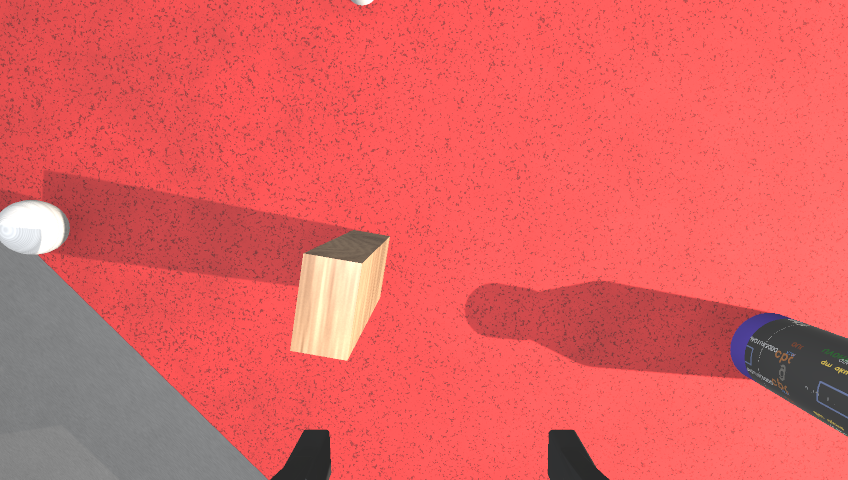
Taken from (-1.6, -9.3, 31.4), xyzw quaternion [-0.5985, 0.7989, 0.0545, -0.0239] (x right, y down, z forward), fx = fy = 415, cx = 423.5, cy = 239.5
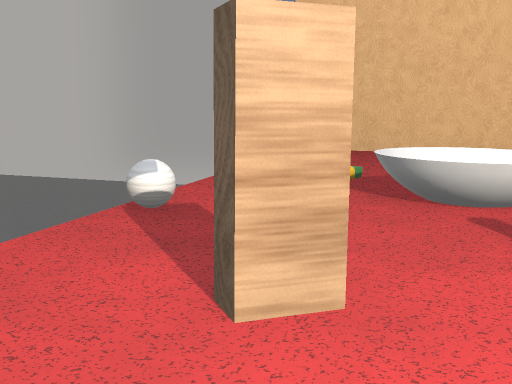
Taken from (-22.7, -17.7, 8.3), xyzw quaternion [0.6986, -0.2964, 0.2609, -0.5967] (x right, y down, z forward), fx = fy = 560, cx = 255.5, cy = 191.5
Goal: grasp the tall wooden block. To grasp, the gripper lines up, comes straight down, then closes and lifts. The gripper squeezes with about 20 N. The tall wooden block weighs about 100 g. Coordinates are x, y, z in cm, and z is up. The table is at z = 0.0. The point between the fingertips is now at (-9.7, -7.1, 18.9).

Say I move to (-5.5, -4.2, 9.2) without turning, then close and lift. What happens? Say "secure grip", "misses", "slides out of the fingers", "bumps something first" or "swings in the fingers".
secure grip

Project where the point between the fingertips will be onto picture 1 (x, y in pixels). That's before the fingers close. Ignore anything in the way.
(365, 286)

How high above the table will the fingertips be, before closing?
9.2 cm
